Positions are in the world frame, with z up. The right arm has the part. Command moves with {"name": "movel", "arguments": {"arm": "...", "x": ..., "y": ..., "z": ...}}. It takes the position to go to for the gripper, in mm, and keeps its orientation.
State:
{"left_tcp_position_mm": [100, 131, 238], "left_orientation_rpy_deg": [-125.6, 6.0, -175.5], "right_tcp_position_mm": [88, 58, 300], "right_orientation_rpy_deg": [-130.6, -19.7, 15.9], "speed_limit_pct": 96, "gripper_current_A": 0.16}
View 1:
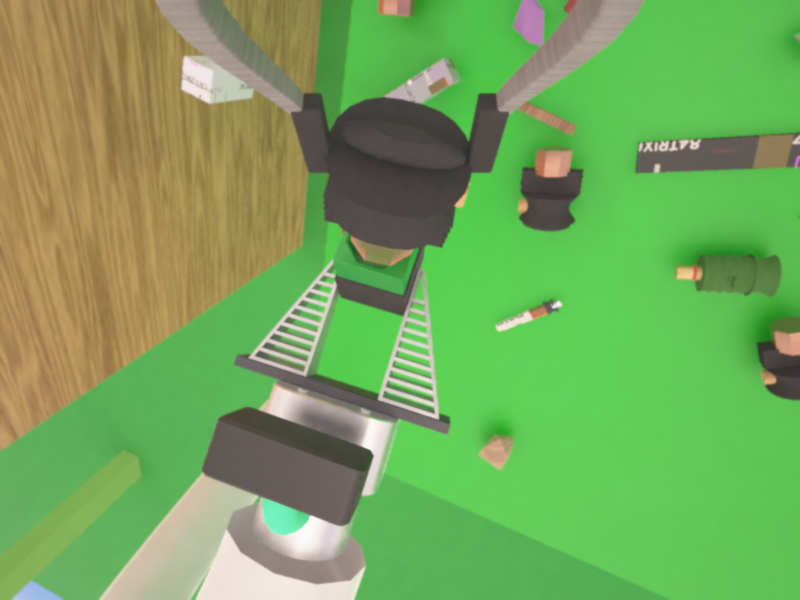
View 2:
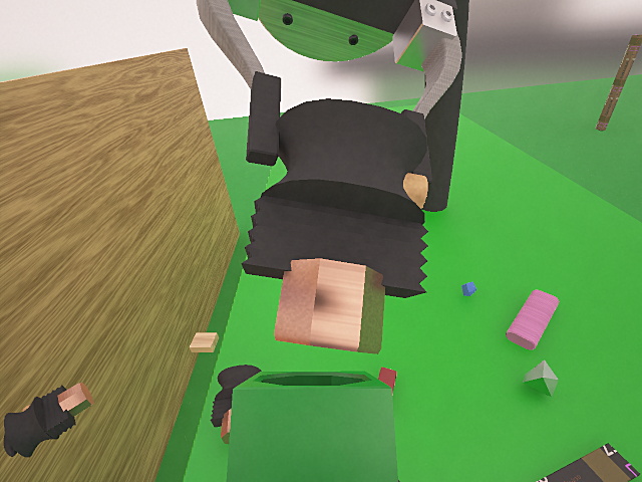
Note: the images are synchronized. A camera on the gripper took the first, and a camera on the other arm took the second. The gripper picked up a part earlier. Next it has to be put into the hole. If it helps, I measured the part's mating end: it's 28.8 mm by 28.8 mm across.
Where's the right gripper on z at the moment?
300 mm
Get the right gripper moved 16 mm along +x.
{"name": "movel", "arguments": {"arm": "right", "x": 104, "y": 58, "z": 300}}
